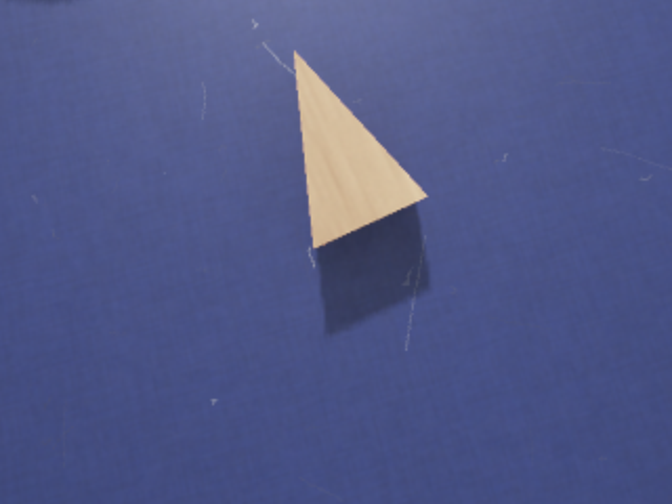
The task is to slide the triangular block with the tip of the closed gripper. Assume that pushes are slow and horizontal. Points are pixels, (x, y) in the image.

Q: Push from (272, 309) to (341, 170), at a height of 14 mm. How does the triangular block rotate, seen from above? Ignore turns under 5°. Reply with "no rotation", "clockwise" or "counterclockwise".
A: counterclockwise
